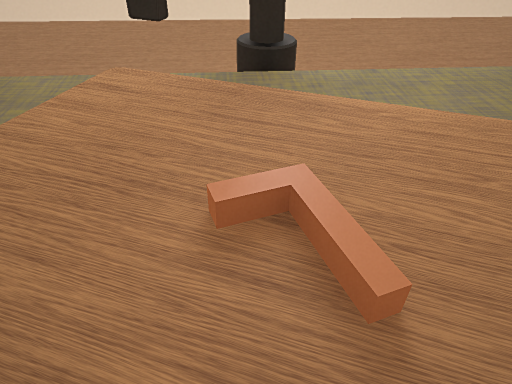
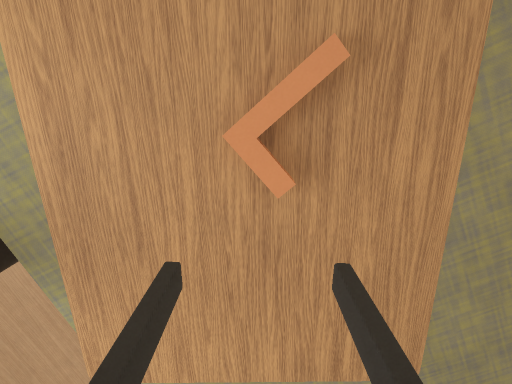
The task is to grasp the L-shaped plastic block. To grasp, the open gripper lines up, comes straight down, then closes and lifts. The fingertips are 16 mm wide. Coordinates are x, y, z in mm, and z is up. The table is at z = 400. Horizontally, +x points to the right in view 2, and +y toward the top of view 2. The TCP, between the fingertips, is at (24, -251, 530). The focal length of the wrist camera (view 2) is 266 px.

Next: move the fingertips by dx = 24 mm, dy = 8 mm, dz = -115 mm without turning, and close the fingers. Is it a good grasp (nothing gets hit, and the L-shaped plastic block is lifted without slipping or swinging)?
No.

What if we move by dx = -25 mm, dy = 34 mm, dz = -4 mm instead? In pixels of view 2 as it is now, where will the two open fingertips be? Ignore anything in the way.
(128, 210) and (284, 212)

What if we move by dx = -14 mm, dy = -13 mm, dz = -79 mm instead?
(192, 232) and (287, 233)
